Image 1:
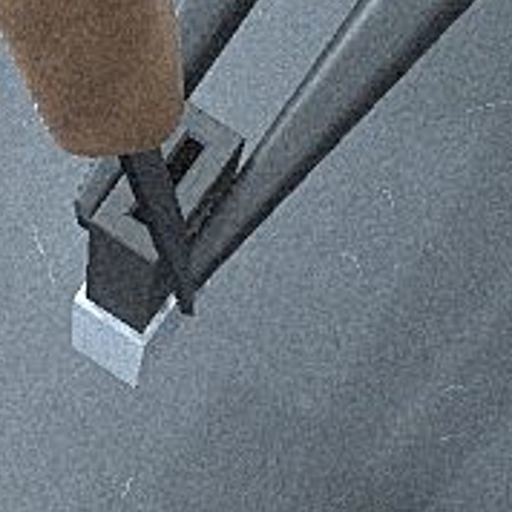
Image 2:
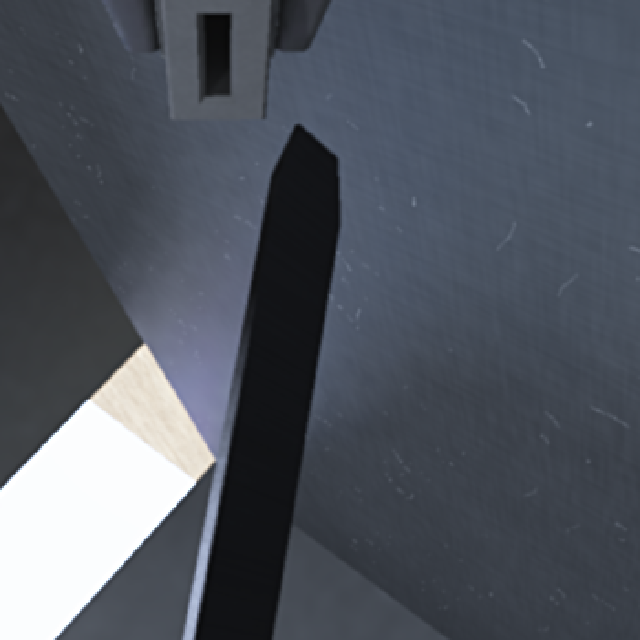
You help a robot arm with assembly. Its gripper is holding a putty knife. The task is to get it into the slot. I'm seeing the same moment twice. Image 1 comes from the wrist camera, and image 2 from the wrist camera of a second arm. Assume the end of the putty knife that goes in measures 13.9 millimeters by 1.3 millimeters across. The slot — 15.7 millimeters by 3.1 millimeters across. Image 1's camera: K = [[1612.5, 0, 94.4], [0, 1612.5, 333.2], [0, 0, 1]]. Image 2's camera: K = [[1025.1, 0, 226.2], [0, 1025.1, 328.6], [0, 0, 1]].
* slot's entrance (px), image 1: [168, 179]
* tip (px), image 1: [190, 286]
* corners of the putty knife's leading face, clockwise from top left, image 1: [186, 257], [191, 256], [194, 315], [190, 316]
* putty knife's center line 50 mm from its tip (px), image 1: [138, 146]
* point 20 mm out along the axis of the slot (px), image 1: [178, 128]
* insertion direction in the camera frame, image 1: [-0.02, 0.26, 0.97]
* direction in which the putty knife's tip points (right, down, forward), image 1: [0.18, 0.30, 0.94]
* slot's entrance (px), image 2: [217, 61]
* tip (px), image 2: [317, 141]
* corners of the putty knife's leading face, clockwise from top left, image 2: [295, 124], [299, 123], [338, 158], [334, 158]
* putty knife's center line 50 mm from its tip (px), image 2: [246, 543]
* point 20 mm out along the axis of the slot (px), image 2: [218, 218]
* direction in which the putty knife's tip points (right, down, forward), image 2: [0.18, -0.94, 0.29]
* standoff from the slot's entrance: 2.7 mm
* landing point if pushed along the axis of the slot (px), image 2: [316, 123]
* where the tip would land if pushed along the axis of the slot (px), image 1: [189, 291]
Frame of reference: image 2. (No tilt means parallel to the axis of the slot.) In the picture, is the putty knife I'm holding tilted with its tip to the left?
No
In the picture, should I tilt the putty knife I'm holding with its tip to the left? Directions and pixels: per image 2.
Yes
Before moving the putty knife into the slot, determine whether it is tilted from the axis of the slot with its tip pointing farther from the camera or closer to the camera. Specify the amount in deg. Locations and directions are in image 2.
closer, 4°
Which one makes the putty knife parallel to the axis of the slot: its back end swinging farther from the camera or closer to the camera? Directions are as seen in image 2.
closer
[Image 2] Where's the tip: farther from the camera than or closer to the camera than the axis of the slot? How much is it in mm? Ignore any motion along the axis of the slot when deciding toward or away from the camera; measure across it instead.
farther, 13.5 mm
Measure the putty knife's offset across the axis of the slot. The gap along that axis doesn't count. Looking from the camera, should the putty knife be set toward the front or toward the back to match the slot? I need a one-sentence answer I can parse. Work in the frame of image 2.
It should be set toward the front.
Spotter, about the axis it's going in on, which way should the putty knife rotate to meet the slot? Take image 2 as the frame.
Clockwise
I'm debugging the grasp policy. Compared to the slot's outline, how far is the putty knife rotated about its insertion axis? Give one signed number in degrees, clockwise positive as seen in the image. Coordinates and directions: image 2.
-38°
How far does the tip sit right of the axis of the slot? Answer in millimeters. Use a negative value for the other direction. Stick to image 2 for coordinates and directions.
+11.6
